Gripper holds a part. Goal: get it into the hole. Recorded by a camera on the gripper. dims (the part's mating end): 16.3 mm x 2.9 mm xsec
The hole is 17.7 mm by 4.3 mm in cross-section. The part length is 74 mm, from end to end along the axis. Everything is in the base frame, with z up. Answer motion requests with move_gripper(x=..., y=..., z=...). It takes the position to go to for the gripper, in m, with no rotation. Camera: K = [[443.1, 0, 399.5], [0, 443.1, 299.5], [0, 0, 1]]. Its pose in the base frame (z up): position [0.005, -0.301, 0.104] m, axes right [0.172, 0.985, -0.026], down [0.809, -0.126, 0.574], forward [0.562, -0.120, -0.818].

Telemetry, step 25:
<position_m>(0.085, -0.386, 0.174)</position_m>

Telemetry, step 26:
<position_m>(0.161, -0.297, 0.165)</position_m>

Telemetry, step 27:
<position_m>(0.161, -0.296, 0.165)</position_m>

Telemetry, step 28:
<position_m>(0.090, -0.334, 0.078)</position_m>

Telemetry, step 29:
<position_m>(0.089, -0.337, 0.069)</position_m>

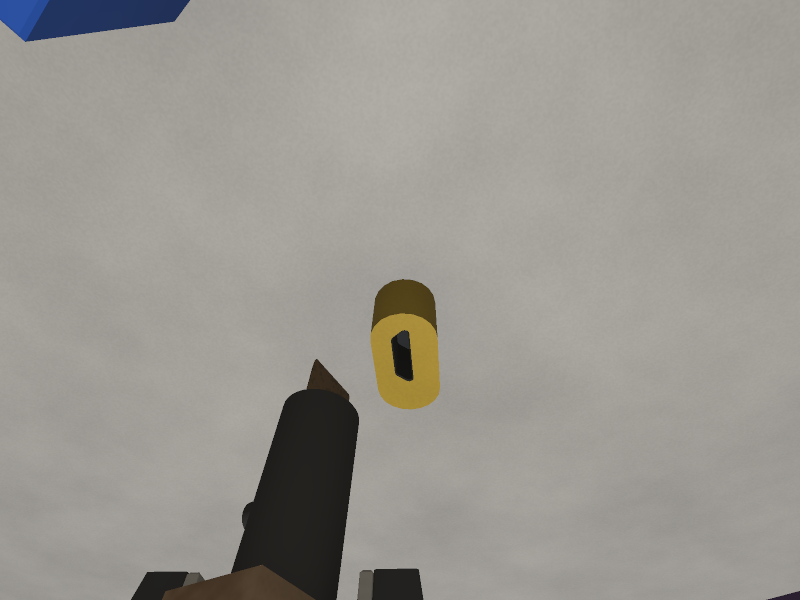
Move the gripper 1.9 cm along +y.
move_gripper(x=0.089, y=-0.318, z=0.069)
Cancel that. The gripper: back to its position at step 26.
move_gripper(x=0.161, y=-0.297, z=0.165)
